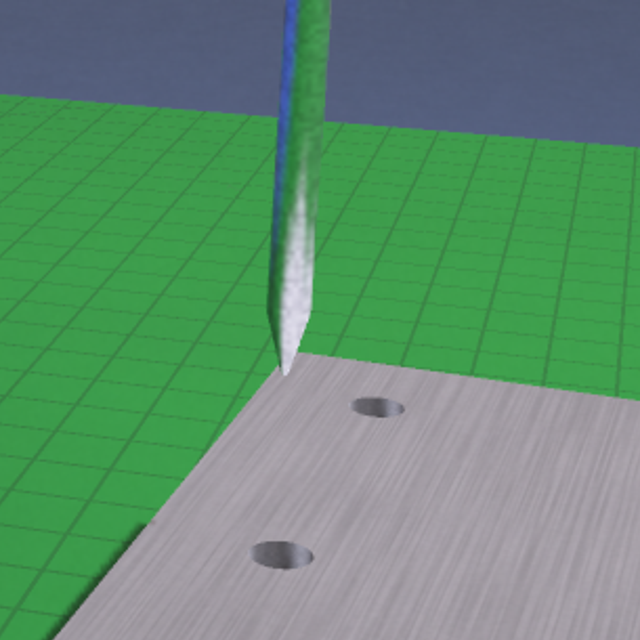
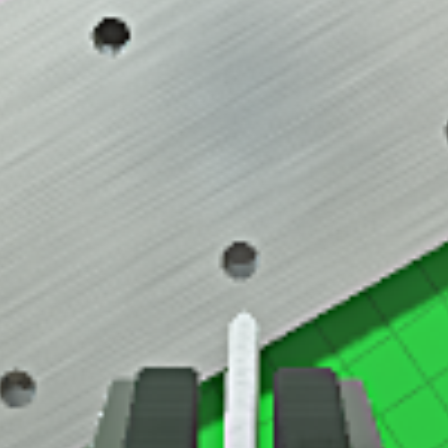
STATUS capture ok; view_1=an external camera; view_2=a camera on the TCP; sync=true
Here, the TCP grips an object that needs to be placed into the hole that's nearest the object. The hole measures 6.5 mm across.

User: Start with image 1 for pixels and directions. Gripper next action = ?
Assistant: It's lined up and straight, so push it straight in.
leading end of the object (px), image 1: (284, 373)
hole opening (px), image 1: (281, 554)
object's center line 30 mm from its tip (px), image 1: (303, 70)
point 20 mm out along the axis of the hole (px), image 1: (292, 367)
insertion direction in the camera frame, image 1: [-0.02, 0.95, 0.30]
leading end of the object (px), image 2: (244, 312)
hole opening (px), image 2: (240, 260)
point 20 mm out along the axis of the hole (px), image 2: (239, 312)
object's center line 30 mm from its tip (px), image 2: (242, 417)
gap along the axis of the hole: 19 mm
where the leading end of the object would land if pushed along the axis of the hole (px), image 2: (244, 262)
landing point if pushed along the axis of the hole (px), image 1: (274, 555)
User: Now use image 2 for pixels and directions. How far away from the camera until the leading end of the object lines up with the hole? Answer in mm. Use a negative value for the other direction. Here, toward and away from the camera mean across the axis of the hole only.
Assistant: 0
